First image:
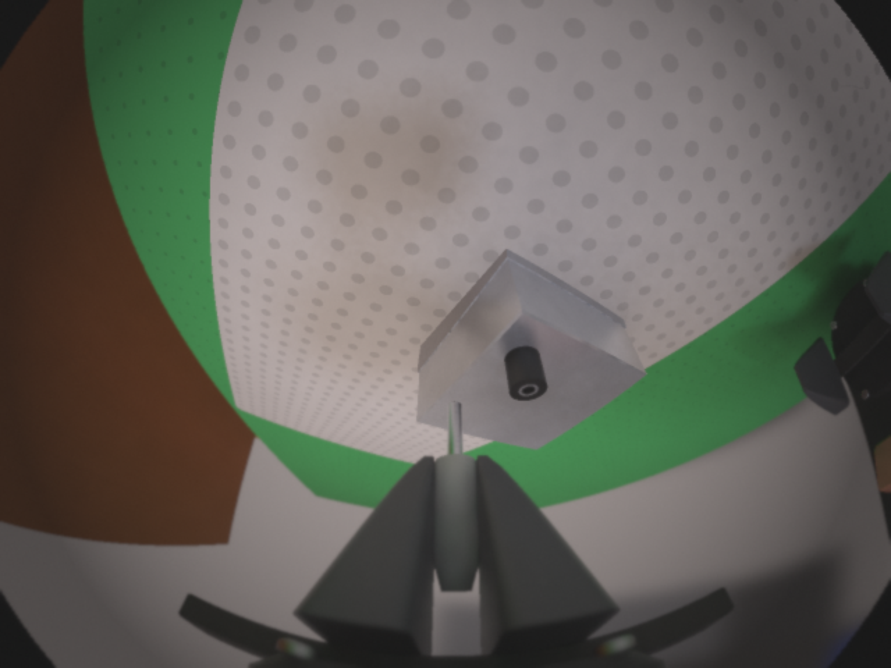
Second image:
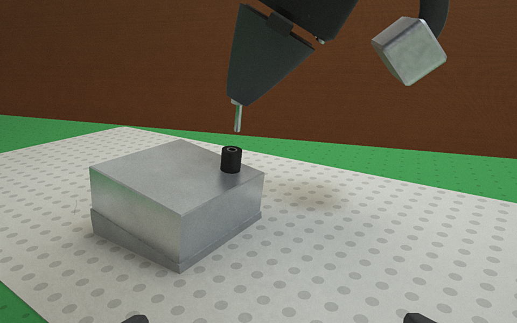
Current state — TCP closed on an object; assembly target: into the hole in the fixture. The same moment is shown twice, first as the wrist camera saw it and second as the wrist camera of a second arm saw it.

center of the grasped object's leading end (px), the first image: [454, 403]
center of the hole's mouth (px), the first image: [528, 390]
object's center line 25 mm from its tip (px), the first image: [455, 487]
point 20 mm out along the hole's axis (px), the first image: [539, 451]
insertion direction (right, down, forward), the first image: [0.01, -0.70, 0.72]
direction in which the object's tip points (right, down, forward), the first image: [0.01, -0.70, 0.72]
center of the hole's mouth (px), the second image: [232, 149]
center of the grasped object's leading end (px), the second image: [236, 131]
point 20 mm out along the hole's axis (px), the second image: [235, 115]
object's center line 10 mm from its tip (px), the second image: [238, 115]
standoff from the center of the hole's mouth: 3.5 mm
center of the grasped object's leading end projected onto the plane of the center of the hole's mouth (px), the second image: [236, 136]
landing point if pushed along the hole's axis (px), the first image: [454, 393]
